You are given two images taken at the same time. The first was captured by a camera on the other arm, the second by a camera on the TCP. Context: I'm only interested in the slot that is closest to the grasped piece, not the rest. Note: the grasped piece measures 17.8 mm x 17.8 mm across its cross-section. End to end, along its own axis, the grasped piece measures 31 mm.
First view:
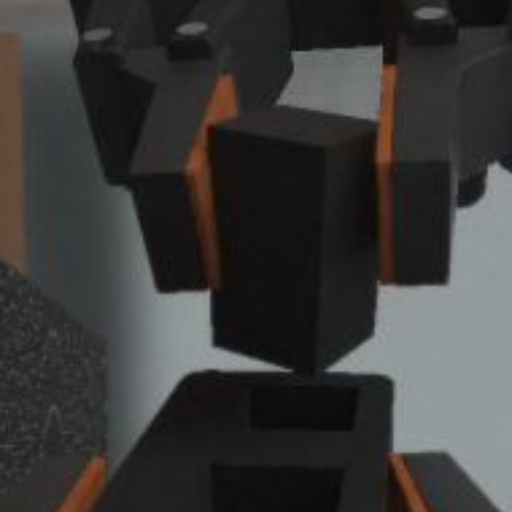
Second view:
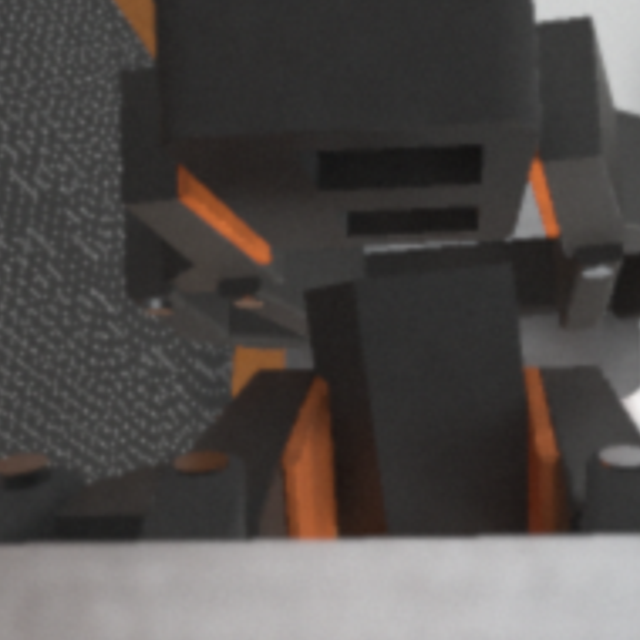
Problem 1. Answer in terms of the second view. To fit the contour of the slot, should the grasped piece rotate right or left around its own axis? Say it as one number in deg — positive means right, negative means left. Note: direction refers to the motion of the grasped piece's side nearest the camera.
-24
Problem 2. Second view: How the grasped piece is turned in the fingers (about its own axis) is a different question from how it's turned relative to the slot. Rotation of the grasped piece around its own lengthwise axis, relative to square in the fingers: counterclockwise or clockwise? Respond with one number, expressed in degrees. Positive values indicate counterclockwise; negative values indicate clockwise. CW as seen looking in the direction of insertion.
-25
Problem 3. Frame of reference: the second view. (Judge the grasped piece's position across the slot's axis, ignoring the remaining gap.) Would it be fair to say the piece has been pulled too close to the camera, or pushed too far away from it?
pushed
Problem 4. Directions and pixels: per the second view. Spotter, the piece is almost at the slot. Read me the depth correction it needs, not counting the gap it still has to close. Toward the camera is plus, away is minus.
+2.2 mm
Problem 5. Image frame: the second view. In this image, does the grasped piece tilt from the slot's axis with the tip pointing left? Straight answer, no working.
yes
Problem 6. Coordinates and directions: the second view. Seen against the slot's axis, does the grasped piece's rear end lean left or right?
right
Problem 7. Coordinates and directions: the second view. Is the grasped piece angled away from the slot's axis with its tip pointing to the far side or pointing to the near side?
near side
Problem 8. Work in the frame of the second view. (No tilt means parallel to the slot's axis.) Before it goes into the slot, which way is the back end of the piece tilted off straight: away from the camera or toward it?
The back end is tilted 6° away from the camera.
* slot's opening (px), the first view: (297, 406)
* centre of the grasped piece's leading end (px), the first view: (294, 340)
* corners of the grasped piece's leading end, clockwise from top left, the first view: (211, 346), (276, 308), (374, 335), (315, 378)
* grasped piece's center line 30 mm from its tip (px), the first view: (301, 130)
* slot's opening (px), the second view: (395, 169)
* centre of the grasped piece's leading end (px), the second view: (403, 277)
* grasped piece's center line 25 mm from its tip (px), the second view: (432, 497)
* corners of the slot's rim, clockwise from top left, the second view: (294, 152), (484, 143), (481, 184), (319, 191)
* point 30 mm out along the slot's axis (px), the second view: (409, 444)
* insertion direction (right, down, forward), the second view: [-0.05, -1.00, -0.01]
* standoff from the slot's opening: 11.4 mm
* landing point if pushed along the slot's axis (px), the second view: (398, 174)
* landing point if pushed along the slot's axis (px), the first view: (296, 411)
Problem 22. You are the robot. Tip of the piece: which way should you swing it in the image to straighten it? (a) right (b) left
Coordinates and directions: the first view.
a
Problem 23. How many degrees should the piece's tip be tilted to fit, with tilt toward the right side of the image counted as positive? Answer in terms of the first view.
3°
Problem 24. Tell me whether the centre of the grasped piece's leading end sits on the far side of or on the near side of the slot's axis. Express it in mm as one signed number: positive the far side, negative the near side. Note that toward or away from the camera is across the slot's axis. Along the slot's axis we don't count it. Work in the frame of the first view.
-2.2
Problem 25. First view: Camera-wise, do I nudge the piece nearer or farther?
farther
